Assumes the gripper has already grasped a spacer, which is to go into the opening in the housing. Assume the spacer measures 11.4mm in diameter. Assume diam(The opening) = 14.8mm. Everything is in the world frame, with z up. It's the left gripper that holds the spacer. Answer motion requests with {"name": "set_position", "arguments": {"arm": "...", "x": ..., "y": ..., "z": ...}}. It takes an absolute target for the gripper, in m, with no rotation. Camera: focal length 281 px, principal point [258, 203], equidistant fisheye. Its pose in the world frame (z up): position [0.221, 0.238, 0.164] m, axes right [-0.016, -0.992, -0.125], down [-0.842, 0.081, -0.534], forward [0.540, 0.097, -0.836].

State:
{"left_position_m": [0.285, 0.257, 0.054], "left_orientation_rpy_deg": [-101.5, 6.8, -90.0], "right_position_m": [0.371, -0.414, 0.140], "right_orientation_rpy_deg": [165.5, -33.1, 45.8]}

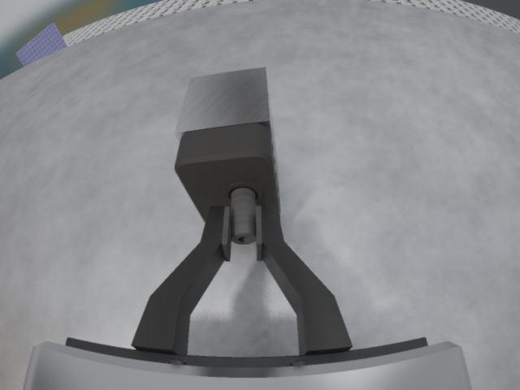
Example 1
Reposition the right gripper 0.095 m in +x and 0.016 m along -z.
{"name": "set_position", "arguments": {"arm": "right", "x": 0.466, "y": -0.414, "z": 0.124}}
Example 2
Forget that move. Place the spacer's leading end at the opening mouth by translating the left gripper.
{"name": "set_position", "arguments": {"arm": "left", "x": 0.285, "y": 0.257, "z": 0.053}}
